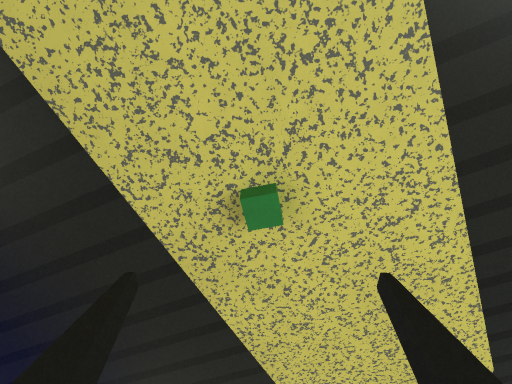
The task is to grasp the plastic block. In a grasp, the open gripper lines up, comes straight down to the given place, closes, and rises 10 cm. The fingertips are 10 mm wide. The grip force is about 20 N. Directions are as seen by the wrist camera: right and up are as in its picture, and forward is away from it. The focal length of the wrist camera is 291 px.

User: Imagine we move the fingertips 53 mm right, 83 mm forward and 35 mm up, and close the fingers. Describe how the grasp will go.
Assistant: A finger hits the plastic block on the way in.

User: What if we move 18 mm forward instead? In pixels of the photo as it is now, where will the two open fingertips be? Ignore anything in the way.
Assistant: (151, 268) and (363, 268)

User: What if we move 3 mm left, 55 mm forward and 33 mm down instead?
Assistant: (167, 304) and (336, 305)

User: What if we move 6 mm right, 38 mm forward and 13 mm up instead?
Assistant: (174, 236) and (361, 236)

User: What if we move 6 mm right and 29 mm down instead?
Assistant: (150, 343) and (391, 344)
